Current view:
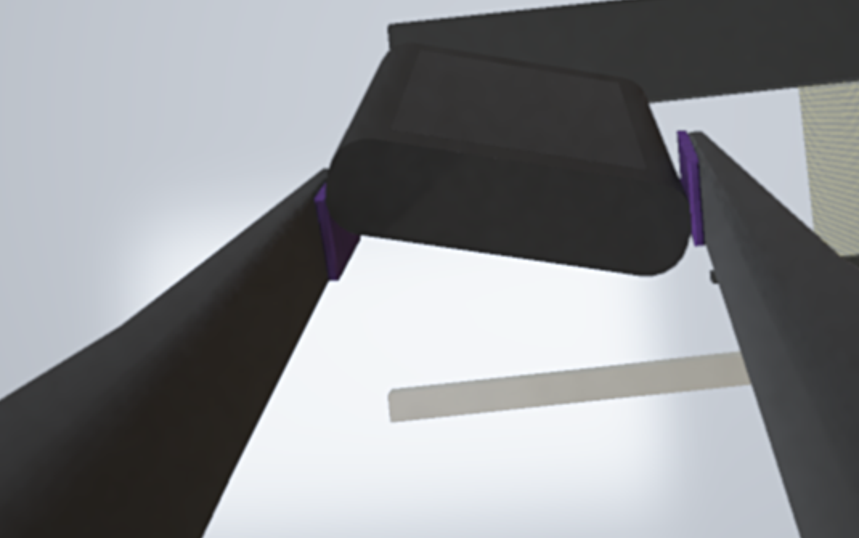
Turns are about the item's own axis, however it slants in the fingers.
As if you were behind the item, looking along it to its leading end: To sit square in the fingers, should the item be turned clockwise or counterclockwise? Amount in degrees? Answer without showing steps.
16.3 degrees counterclockwise

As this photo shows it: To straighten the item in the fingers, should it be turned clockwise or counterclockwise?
counterclockwise

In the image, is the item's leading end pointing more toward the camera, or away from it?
away

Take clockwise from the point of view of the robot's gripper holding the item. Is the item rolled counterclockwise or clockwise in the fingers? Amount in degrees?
16.3 degrees clockwise

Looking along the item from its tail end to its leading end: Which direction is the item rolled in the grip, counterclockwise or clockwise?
clockwise
